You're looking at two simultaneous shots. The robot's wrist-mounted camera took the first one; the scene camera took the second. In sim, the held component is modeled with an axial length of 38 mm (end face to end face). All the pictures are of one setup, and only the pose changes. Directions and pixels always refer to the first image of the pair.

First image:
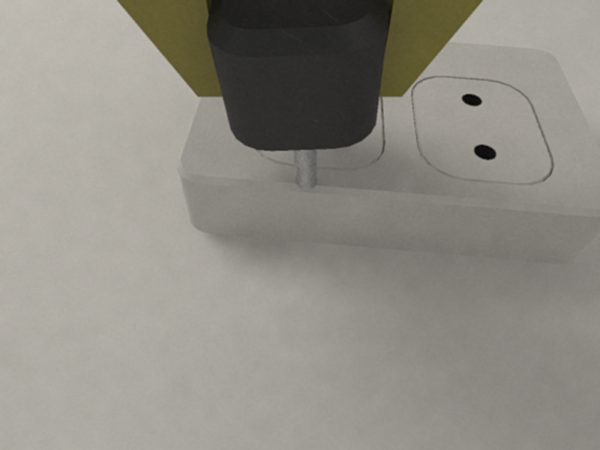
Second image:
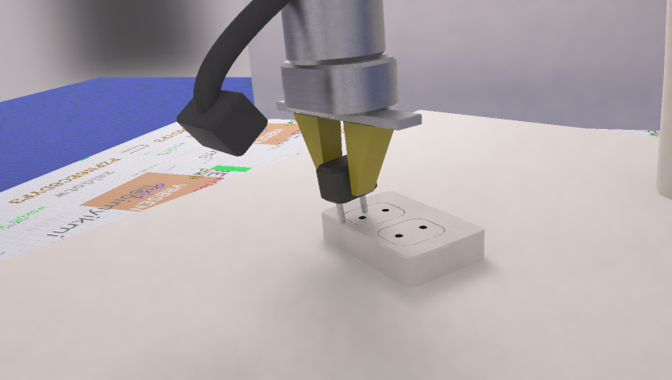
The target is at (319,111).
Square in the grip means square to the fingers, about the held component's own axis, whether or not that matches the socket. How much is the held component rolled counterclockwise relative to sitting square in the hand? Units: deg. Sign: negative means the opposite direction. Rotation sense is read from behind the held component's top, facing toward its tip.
0
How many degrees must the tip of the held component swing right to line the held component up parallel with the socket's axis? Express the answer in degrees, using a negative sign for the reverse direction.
-5
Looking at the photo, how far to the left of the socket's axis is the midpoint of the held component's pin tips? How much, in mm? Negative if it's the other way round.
2.3
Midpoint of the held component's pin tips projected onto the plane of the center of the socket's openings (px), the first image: (306,152)

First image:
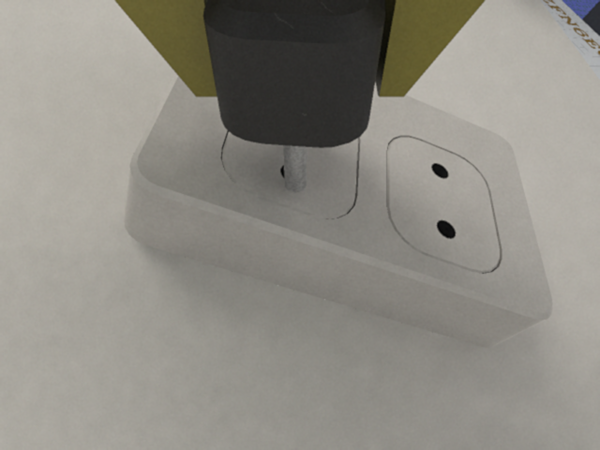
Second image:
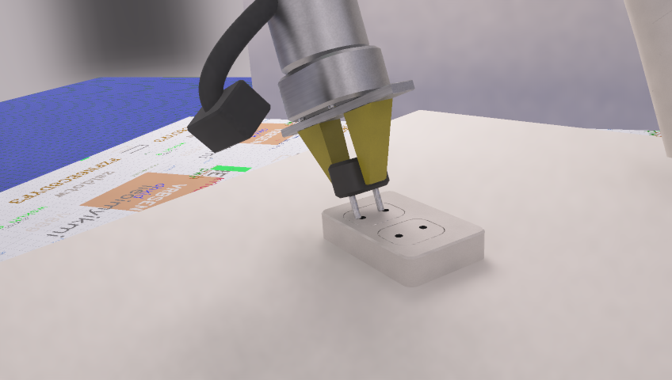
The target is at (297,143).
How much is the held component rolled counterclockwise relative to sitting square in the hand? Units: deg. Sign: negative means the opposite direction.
-6
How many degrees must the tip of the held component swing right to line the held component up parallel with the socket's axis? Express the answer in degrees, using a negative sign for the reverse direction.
-20
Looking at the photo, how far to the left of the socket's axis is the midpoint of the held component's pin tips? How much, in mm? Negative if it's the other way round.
-1.6
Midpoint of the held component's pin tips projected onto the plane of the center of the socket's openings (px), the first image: (298,156)

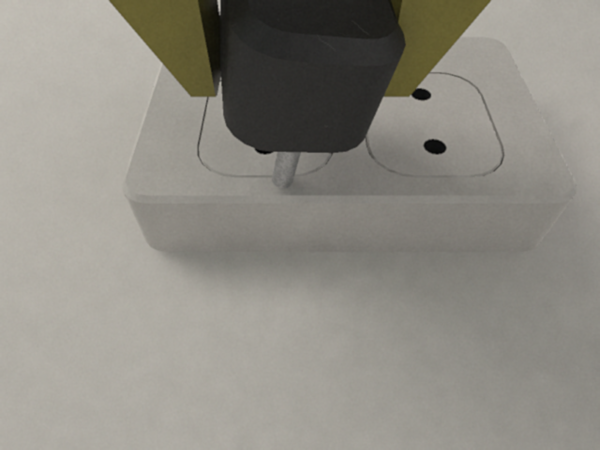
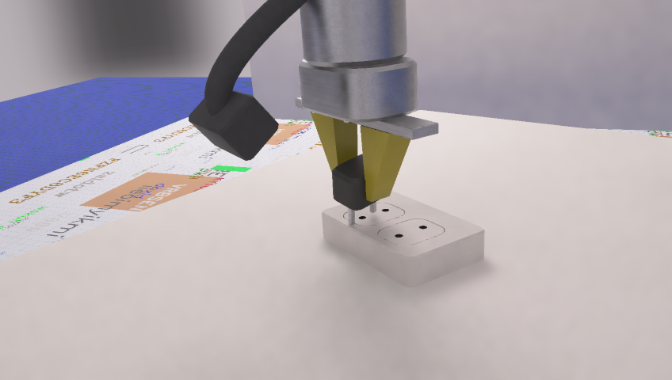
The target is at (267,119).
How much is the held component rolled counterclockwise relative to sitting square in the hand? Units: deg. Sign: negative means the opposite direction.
8
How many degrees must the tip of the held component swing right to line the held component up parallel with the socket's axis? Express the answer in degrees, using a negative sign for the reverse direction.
10
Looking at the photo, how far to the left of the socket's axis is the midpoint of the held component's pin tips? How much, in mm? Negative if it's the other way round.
-1.8
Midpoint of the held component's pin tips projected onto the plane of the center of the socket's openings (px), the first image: (277,151)
